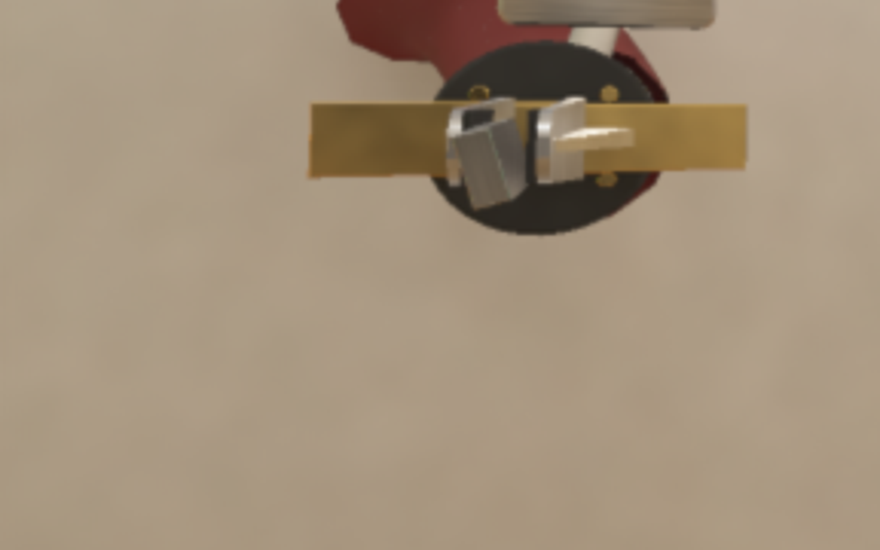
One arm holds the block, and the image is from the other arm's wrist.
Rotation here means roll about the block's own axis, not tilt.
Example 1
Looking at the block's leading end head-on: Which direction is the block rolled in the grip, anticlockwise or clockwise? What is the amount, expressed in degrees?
16 degrees anticlockwise
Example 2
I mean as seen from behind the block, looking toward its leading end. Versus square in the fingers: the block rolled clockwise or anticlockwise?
clockwise
